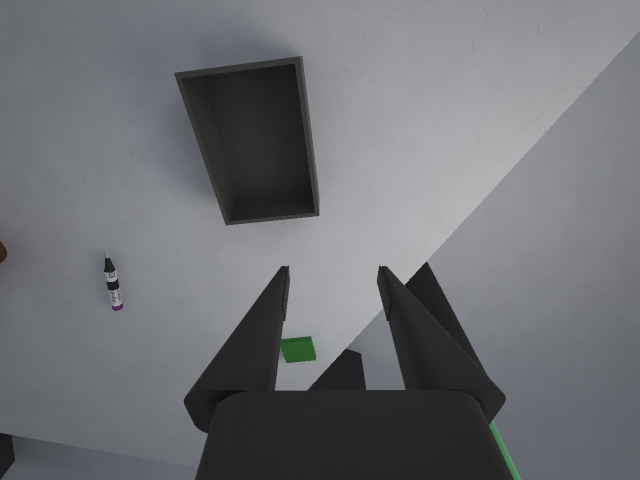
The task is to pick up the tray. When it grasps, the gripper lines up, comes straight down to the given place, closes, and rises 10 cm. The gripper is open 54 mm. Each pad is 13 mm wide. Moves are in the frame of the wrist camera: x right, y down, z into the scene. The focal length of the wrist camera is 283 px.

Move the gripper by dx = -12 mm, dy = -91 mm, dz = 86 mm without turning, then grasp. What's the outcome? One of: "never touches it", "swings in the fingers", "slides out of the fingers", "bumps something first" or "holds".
holds

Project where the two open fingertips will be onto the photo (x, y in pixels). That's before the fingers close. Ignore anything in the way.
(286, 162) and (345, 163)

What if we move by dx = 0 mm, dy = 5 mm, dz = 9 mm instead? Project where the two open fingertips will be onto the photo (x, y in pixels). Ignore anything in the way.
(291, 278) and (374, 278)

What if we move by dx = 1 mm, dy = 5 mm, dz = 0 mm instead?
(290, 282) and (378, 282)

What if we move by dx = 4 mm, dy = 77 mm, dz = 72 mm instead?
(303, 352) and (365, 352)

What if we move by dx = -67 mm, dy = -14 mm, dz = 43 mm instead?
(208, 249) and (279, 249)
